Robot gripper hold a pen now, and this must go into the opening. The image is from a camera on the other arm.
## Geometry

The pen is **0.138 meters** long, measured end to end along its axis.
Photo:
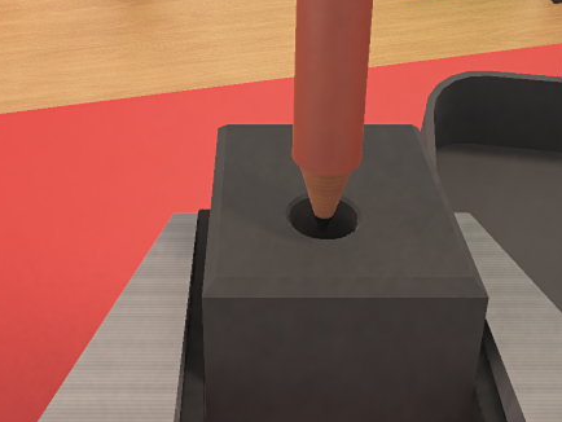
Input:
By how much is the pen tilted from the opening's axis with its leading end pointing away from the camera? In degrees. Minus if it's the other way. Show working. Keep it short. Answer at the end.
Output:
Leading end at [322, 230]
20 mm back along its center line: [331, 63]
If it were straight, that would be at [330, 63]
The difference has a component of 0.0 px nearer to the camera
At about 4.4 px/mm, that's 0.0 / 4.4 = 0.0 mm
Its rear end leans asin(0.0 / 20) = 0° that way
So: 0

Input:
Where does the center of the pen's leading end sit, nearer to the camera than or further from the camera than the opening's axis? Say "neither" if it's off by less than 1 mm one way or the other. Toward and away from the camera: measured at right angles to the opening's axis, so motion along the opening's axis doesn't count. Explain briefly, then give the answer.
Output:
Leading end at [322, 230], opening at [323, 214]
Gap along the axis ≈ 0.2 mm
Pushed straight in, it lands at [322, 231]
Its miss has a component of 16.6 px nearer to the camera
Scale that way ≈ 5.74 px/mm
Offset = 16.6 / 5.74 = 2.9 mm
So: nearer

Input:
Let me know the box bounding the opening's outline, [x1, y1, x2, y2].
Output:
[289, 193, 358, 237]

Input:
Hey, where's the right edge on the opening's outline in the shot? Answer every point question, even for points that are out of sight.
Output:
[358, 217]

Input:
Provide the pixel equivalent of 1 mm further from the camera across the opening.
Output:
5.6

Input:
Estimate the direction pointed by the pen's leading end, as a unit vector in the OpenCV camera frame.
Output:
[0.00, 0.92, 0.40]

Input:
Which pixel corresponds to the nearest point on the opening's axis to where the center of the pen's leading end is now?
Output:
[323, 213]
